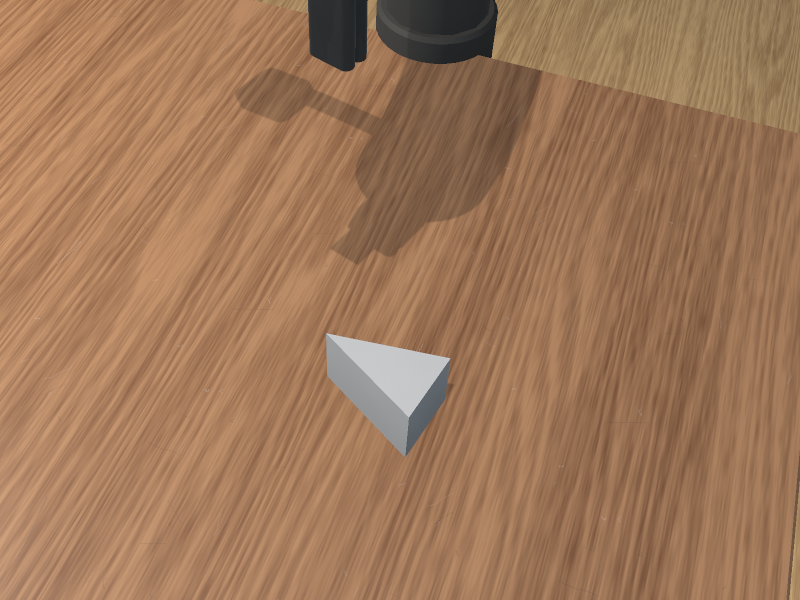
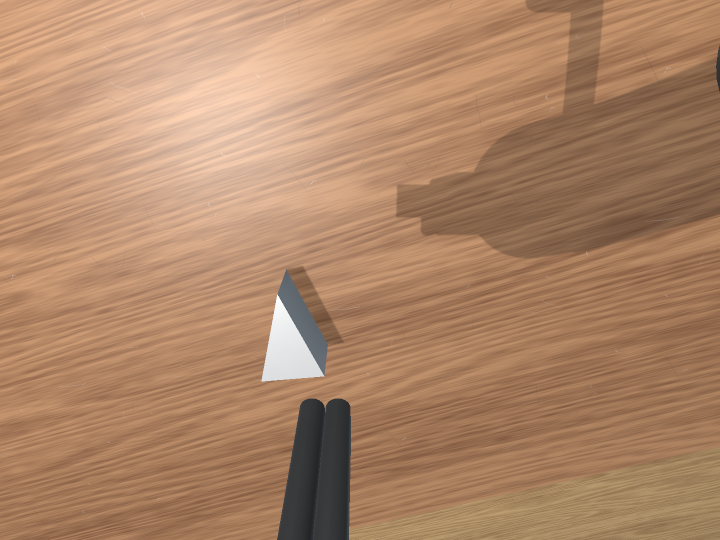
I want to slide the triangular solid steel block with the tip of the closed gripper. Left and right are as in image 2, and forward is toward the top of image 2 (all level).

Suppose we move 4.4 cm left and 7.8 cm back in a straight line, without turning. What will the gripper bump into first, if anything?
Nothing
